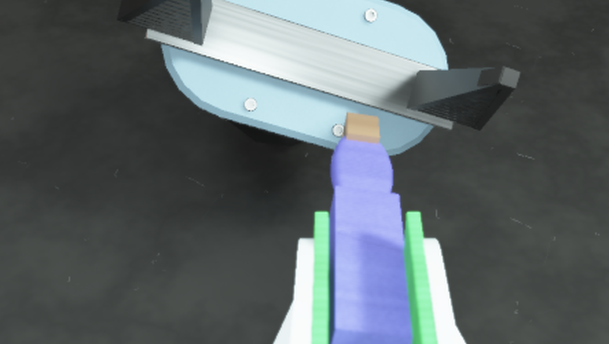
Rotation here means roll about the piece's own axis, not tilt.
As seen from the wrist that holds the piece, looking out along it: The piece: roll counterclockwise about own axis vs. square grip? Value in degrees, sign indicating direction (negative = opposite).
-10
